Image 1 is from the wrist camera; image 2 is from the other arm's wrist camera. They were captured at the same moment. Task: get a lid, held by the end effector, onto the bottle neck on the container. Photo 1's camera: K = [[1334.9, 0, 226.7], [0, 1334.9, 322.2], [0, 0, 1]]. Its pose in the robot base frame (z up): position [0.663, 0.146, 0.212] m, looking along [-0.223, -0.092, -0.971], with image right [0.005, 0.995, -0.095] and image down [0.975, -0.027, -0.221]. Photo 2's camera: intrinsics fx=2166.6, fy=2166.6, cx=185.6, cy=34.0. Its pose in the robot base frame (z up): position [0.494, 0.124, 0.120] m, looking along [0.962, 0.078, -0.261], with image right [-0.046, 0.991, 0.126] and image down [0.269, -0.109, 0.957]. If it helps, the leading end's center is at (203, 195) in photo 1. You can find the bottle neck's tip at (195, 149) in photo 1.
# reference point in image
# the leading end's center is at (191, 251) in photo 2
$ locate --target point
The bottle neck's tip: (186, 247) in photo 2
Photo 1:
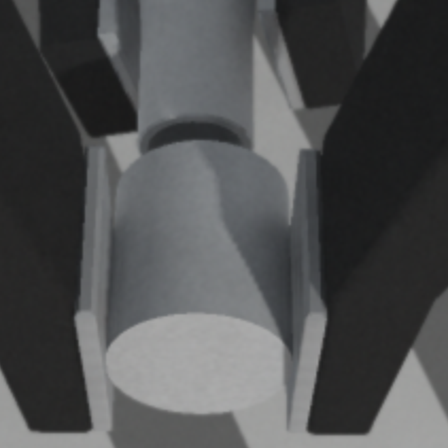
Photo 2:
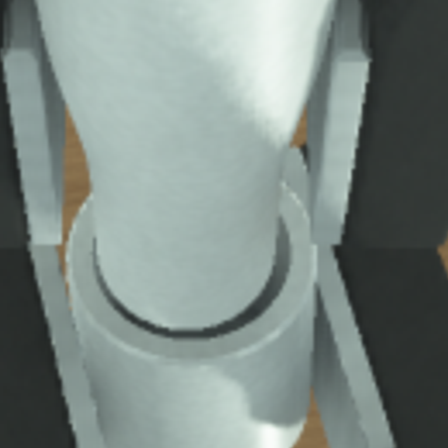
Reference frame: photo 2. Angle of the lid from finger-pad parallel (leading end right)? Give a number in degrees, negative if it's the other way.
0.6
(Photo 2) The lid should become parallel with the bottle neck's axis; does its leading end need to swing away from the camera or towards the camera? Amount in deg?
towards, 7.6°
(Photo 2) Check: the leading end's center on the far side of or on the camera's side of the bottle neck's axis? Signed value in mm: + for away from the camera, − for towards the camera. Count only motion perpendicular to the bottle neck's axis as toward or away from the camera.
1.4
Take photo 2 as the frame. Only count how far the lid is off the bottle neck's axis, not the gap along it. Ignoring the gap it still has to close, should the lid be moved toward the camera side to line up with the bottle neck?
Yes
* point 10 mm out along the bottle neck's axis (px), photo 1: (194, 246)
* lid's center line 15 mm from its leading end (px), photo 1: (199, 336)
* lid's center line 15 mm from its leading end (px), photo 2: (196, 366)
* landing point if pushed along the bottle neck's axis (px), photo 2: (191, 224)
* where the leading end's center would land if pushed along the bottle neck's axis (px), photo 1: (203, 157)
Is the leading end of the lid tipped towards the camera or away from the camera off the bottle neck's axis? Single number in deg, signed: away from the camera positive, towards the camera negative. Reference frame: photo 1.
7.7
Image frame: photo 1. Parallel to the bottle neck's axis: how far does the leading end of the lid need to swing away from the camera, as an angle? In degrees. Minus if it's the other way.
-7.7
